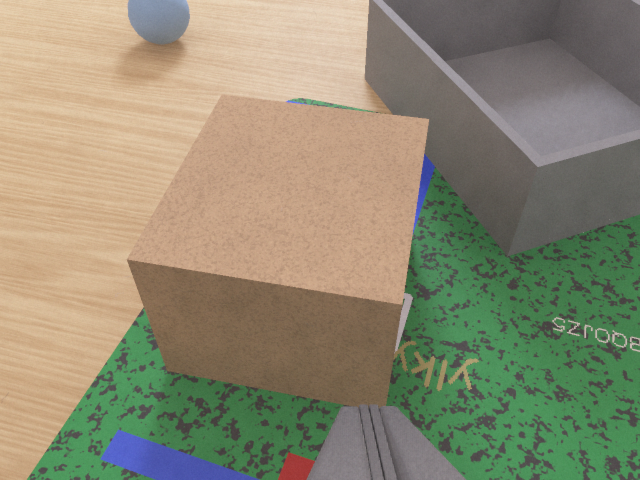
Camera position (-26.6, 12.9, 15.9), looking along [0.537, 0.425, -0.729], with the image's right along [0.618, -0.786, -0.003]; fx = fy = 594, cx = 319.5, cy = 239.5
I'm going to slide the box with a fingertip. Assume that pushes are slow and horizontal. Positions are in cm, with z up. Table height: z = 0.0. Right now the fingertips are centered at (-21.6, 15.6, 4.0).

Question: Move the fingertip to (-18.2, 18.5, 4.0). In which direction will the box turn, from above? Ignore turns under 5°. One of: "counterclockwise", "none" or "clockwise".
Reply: counterclockwise

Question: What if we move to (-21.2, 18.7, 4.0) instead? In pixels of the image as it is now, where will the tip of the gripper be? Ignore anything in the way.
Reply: (270, 341)
